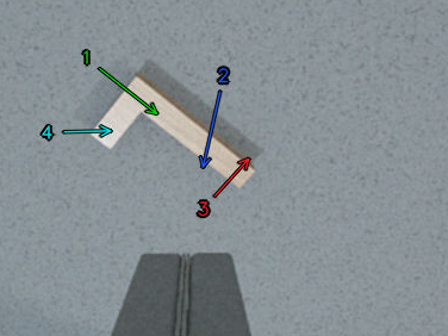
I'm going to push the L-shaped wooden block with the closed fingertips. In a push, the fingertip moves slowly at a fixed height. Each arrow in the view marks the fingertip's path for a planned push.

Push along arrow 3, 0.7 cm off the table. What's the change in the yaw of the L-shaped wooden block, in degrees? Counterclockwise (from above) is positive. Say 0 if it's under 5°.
21
